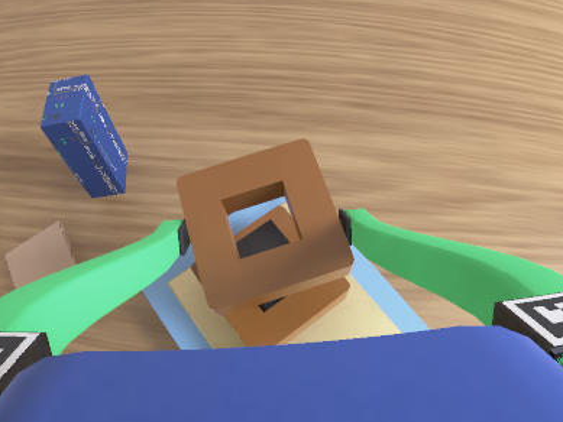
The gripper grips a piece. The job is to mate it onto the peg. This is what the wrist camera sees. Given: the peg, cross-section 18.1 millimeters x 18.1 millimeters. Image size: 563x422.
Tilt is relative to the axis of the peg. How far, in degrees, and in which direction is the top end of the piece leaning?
3° to the left
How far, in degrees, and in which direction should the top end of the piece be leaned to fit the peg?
3° to the right
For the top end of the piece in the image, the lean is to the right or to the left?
left
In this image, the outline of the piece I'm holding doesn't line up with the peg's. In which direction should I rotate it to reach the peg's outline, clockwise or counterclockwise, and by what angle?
Counterclockwise, 20°.
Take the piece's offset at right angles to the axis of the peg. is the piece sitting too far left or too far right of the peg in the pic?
too far right
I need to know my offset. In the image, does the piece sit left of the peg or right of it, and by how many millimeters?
Right of it, 0.9 mm
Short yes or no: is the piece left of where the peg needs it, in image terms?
No
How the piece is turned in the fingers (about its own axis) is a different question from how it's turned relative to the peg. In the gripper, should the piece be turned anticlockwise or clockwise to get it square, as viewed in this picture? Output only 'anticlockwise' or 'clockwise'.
clockwise
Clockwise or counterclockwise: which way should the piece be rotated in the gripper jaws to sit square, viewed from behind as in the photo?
Clockwise
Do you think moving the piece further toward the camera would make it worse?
No
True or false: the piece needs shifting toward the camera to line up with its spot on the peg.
True
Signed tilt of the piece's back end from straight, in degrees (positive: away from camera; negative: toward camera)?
-5°
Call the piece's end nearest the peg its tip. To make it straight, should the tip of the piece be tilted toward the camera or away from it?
The tip should be tilted 5° toward the camera.
